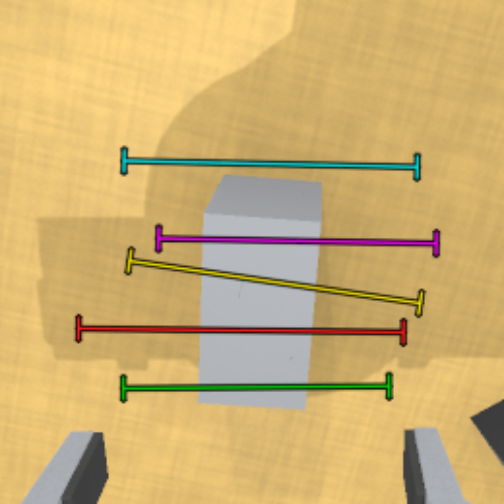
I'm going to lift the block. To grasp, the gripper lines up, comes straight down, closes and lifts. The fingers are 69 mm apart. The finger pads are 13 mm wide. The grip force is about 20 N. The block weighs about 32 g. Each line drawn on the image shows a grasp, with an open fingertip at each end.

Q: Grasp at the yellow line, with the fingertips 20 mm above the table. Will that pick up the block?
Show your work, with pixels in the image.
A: Open fingertips: (129, 261) and (420, 303)
Way in: clear.
The fingers overlap it by 10 mm from their tips.
Width at the pads: 25 mm
Once gripped, the pads press on it head-on.
Weight: about 32 g
Center of mass: (262, 287), 4 mm horizontally from the middle of where it's gripped
The pads can hold that.
Answer: Yes
